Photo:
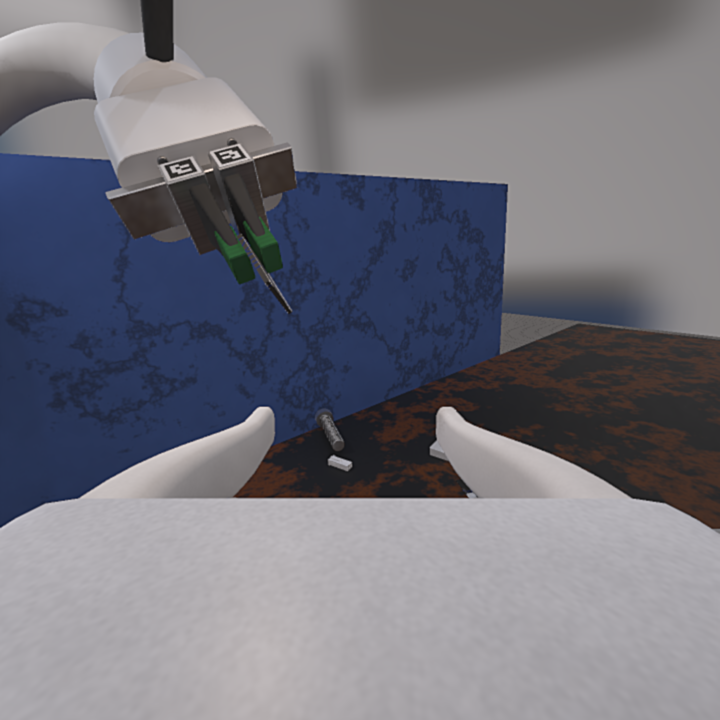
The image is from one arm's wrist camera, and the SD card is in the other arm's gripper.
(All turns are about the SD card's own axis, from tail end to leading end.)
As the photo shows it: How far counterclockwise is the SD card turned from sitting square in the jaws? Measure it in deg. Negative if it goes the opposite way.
16
